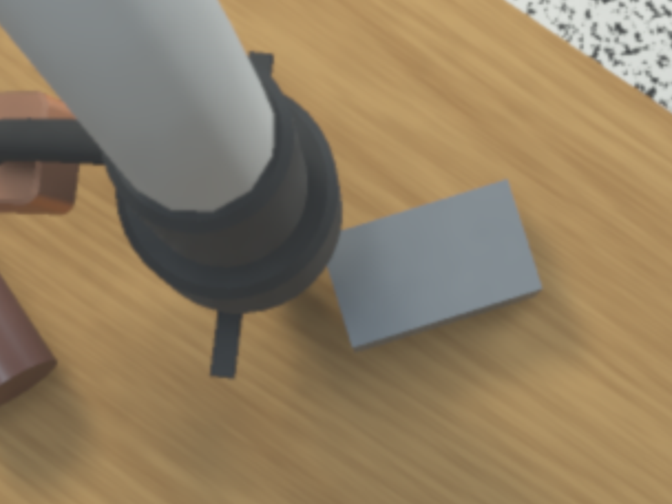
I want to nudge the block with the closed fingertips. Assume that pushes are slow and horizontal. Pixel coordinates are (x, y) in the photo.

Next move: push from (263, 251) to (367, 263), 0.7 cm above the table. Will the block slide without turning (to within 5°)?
Yes.
